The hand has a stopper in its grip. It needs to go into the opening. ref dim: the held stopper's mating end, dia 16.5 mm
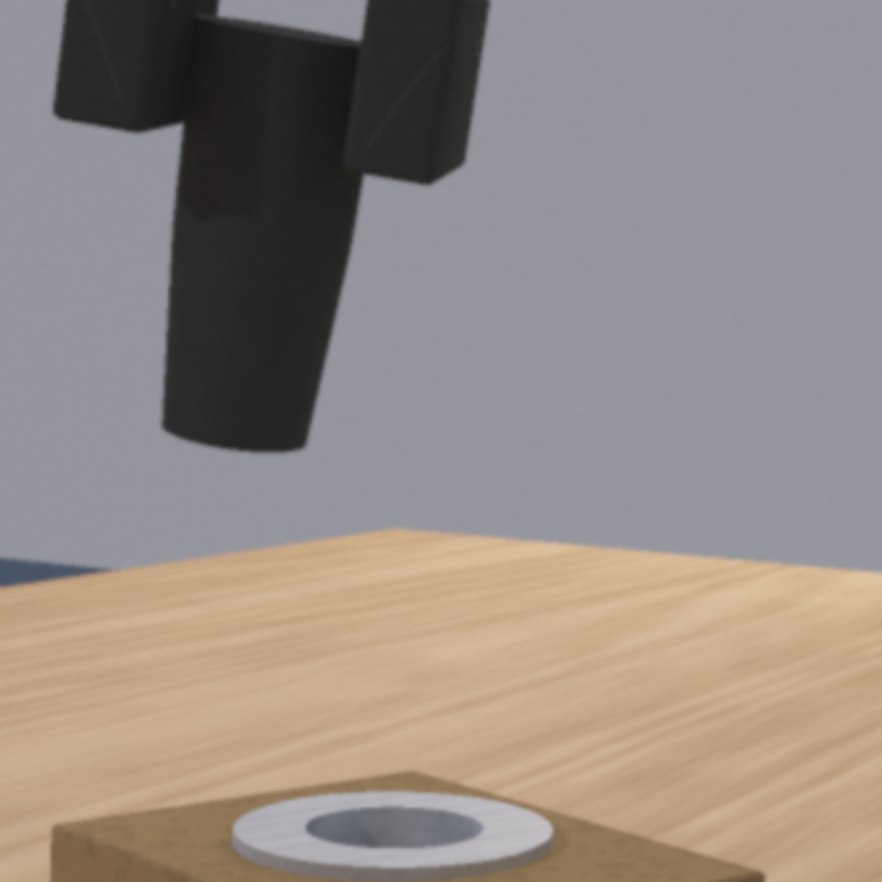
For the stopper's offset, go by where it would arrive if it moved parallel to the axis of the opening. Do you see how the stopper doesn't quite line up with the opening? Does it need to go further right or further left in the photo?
It needs to go further right.
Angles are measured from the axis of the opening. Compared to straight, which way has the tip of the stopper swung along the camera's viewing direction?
Away from the camera
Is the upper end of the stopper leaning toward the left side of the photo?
No
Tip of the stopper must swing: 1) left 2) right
2
